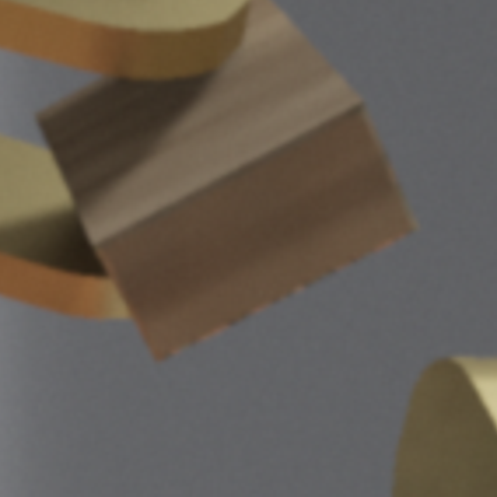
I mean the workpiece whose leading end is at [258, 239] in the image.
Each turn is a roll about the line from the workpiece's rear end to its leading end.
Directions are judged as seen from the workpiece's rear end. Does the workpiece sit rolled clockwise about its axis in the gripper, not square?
Yes

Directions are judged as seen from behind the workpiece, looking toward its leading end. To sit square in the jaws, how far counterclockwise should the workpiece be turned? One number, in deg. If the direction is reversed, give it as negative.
+32

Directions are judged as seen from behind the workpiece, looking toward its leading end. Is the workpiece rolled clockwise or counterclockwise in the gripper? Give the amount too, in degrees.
Clockwise, 32 degrees
